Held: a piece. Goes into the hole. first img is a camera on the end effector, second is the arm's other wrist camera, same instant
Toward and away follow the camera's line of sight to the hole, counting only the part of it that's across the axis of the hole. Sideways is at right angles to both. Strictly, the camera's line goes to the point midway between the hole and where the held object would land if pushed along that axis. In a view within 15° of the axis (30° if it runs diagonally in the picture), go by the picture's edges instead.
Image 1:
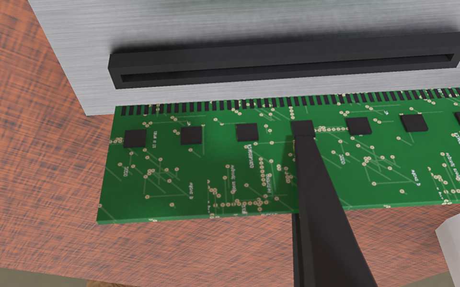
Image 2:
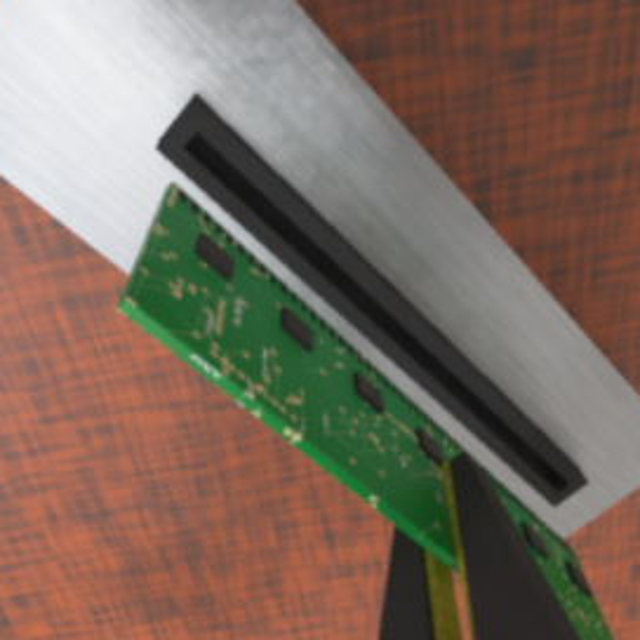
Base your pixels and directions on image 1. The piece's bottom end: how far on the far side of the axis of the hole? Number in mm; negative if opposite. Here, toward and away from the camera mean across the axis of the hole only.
-3.8
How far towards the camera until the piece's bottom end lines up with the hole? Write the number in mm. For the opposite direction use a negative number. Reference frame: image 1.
-3.8
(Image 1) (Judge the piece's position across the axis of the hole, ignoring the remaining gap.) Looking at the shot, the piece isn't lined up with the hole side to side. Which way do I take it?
Left
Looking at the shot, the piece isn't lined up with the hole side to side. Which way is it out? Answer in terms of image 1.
Right
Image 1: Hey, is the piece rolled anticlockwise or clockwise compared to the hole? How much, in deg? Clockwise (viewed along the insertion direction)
clockwise, 1°
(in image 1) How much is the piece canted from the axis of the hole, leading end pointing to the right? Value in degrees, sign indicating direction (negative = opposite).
-1
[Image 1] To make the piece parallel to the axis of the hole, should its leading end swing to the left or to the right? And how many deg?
right, 1°
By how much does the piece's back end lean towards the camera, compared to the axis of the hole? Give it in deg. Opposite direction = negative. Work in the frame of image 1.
4
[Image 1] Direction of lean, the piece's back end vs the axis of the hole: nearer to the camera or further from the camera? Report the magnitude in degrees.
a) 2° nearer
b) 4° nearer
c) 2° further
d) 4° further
b
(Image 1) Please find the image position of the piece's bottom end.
[297, 97]
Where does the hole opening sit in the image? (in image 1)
[286, 68]
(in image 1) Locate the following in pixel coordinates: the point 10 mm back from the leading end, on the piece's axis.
[303, 124]
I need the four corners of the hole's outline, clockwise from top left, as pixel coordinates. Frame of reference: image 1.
[123, 74], [450, 53], [446, 61], [126, 82]
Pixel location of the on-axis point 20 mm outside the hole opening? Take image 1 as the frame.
[296, 119]
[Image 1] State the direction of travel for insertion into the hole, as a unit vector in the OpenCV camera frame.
[-0.05, -0.81, 0.58]
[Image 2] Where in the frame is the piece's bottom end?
[409, 403]
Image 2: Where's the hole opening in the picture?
[411, 346]
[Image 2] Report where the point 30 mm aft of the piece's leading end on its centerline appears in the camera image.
[441, 531]
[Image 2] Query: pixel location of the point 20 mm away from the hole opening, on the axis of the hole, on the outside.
[436, 403]
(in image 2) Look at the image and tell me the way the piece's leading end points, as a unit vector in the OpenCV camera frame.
[-0.04, -0.62, 0.78]
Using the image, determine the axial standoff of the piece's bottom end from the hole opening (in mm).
15.6 mm
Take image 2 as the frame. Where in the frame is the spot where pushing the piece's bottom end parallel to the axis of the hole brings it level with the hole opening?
[392, 358]
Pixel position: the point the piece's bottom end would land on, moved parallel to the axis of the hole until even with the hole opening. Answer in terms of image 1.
[290, 57]
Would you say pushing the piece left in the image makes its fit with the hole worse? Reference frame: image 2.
Yes
